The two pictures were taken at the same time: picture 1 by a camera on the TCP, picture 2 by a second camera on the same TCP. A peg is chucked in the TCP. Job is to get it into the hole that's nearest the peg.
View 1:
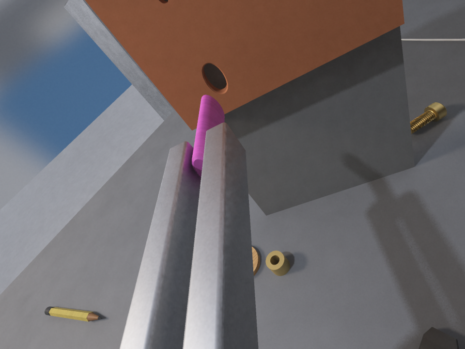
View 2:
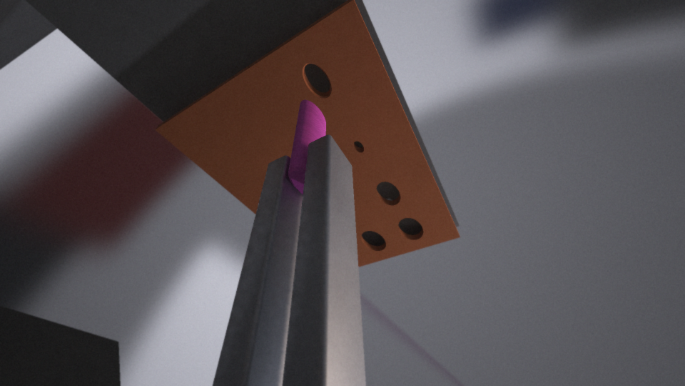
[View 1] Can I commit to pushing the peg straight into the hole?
Yes. It's lined up and straight, so slide it straight in.
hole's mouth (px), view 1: (215, 79)
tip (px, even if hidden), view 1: (213, 108)
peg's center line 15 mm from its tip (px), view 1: (211, 125)
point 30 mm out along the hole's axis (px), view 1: (212, 106)
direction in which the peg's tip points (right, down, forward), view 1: [-0.01, -0.71, 0.71]
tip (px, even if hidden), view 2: (313, 114)
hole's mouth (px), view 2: (317, 81)
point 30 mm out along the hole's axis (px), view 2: (314, 111)
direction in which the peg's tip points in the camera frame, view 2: [-0.01, -0.71, 0.71]
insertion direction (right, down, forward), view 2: [-0.01, -0.71, 0.70]
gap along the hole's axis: 33 mm
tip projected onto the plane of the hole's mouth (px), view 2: (316, 82)
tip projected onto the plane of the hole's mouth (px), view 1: (215, 78)
